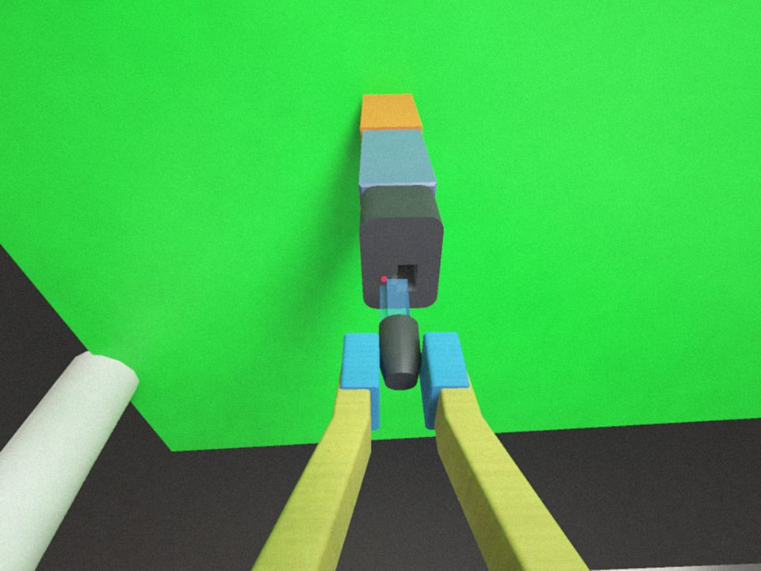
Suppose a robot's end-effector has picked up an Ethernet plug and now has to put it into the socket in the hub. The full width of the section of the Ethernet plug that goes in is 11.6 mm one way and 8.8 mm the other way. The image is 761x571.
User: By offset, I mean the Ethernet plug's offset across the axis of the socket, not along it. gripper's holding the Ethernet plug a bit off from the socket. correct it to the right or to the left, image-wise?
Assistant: to the right
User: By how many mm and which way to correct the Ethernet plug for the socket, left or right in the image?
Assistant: 4.2 mm right
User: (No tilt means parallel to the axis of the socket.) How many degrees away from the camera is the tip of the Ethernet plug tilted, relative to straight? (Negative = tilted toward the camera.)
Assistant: -9°
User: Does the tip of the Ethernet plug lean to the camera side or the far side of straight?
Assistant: It leans to the camera side, by 9°.
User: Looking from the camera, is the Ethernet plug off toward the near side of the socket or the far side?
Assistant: Near side
